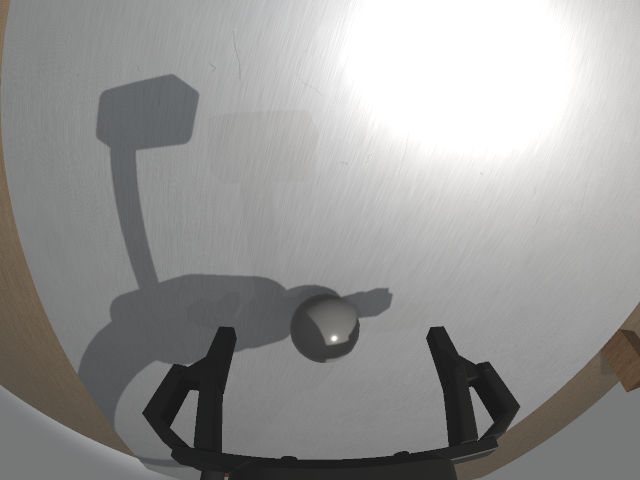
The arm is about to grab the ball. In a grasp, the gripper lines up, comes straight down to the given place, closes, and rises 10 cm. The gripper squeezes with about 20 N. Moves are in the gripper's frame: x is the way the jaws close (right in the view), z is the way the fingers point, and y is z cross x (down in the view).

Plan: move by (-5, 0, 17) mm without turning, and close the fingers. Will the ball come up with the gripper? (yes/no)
no

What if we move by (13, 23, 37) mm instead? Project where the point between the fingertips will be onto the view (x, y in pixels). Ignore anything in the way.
(349, 315)

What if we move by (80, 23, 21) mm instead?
(452, 328)
